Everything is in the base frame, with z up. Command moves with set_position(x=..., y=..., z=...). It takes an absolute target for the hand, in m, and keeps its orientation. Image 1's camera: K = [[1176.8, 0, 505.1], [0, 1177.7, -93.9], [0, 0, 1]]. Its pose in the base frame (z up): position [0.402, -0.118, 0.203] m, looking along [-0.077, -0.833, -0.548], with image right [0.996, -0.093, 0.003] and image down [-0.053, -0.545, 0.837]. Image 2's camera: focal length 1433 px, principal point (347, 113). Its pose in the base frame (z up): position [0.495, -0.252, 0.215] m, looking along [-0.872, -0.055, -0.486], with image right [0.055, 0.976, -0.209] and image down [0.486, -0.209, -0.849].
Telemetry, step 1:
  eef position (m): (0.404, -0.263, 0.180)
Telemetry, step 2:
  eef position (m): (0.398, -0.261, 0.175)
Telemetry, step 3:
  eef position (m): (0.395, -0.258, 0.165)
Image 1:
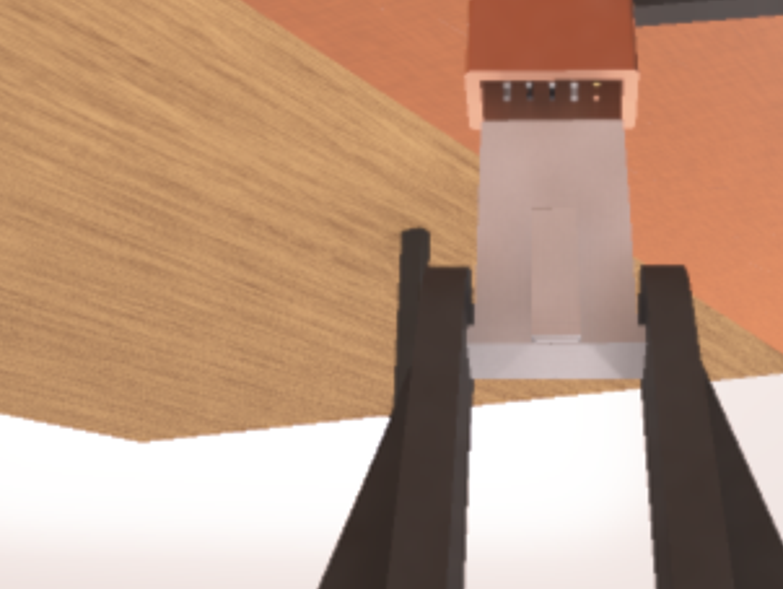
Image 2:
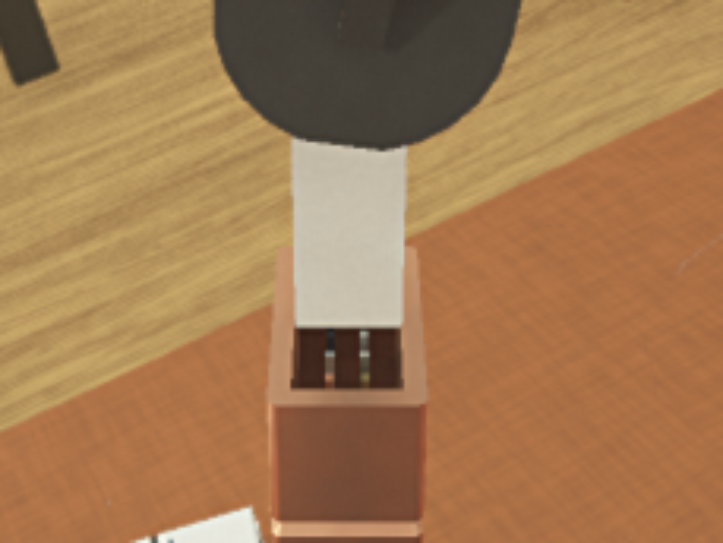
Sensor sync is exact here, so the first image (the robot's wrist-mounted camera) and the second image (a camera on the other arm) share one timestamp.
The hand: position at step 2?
(0.398, -0.261, 0.175)
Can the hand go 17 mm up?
set_position(x=0.395, y=-0.258, z=0.182)
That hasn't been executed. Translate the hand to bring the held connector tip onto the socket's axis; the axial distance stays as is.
set_position(x=0.395, y=-0.258, z=0.165)
